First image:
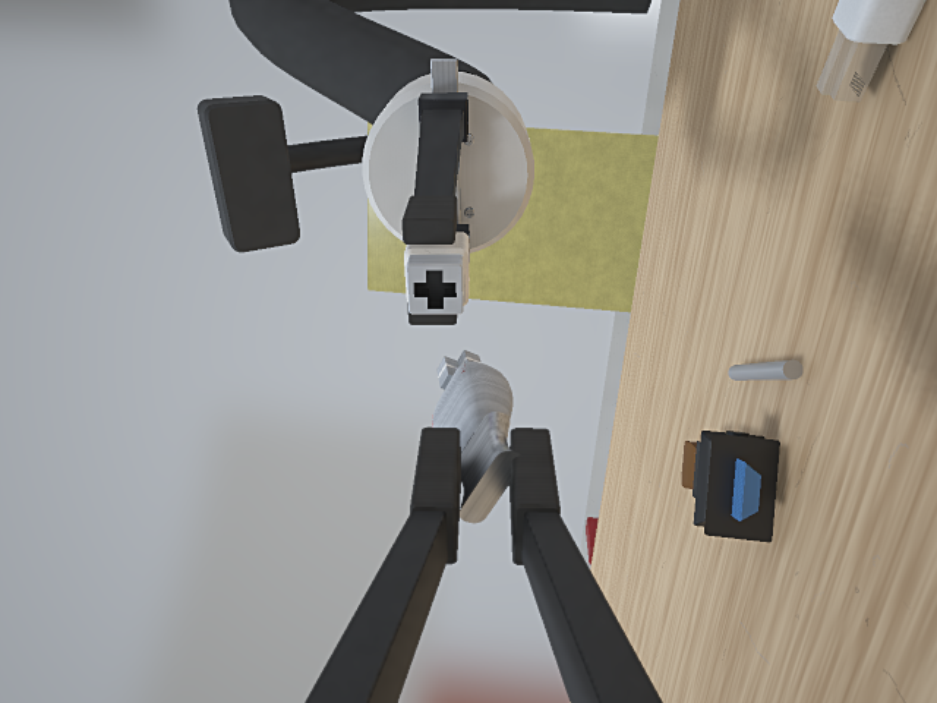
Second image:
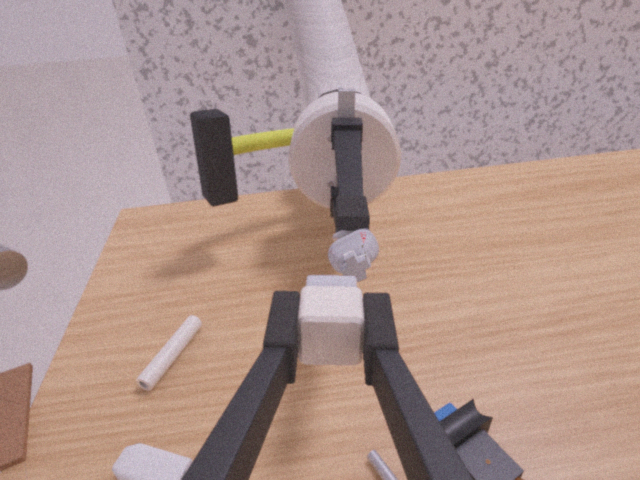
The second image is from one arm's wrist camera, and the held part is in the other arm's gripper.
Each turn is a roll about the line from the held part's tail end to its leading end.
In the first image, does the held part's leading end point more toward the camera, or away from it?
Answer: Away
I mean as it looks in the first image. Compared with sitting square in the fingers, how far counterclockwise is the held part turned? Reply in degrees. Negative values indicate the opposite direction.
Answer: -28.9
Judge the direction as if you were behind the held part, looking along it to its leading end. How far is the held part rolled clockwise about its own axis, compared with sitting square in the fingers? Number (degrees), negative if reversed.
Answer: +28.9
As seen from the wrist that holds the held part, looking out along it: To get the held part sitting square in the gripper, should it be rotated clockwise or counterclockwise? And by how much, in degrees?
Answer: Counterclockwise, 28.9 degrees
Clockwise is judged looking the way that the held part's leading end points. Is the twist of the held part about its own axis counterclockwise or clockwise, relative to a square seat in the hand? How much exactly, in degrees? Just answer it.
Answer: Clockwise, 28.9 degrees
